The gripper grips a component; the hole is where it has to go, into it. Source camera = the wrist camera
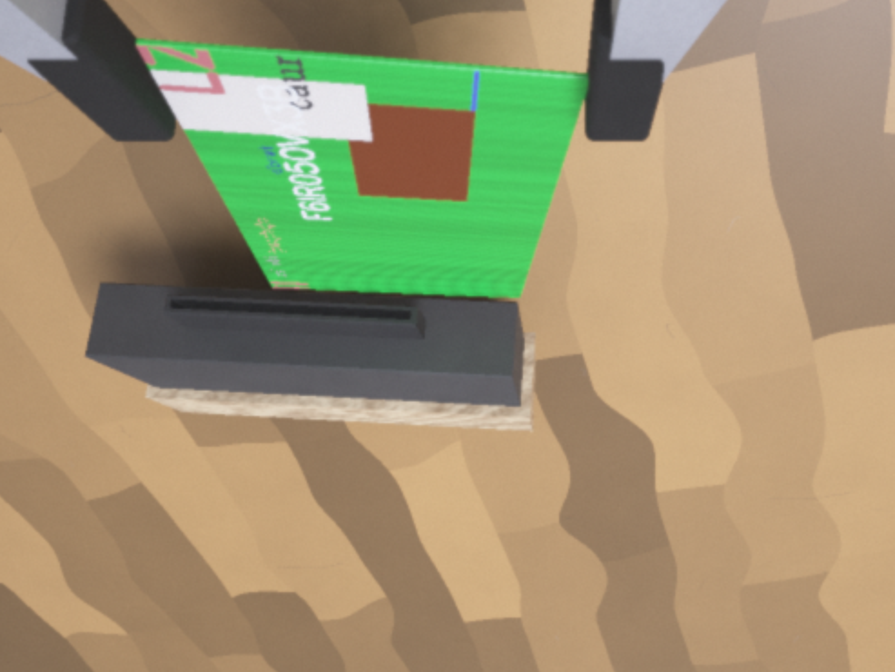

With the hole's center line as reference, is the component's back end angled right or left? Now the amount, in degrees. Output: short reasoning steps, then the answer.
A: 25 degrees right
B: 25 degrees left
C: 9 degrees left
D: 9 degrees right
Tip at [398, 291]
50 mm back along its center line: [386, 190]
If it were straight, that would be at [339, 191]
The difference has a component of 46.8 px right
At about 6.11 px/mm, that's 46.8 / 6.11 = 7.7 mm
Its back end leans asin(7.7 / 50) = 9° that way, so its tip points left
=> D

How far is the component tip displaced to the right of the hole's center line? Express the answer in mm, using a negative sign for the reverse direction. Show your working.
Tip at [398, 291], hole at [289, 309]
Gap along the axis ≈ 4.3 mm
Pushed straight in, it lands at [402, 297]
Its miss has a component of 112.0 px right
Scale that way ≈ 4.39 px/mm
Offset = 112.0 / 4.39 = 25.5 mm
=> 25.5

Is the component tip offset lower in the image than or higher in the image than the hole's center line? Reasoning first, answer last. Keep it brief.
Tip at [398, 291], hole at [289, 309]
Gap along the axis ≈ 4.3 mm
Pushed straight in, it lands at [402, 297]
Its miss has a component of 11.3 px toward the top of the picture
Scale that way ≈ 4.22 px/mm
Offset = 11.3 / 4.22 = 2.7 mm
=> Higher

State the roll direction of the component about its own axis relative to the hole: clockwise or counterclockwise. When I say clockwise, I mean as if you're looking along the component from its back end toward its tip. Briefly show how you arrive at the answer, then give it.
Across its tip, its midline runs from [279, 286] to [514, 295]
Matched to the hole, that would run from [280, 279] to [513, 302]
So it's rolled about 3° counterclockwise
=> Counterclockwise

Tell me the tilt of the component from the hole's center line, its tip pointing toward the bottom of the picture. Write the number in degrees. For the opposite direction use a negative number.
0

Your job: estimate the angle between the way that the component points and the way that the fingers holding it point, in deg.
8

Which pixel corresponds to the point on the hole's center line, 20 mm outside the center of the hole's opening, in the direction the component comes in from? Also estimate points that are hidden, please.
[257, 279]

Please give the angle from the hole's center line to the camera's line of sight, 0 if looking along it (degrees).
25
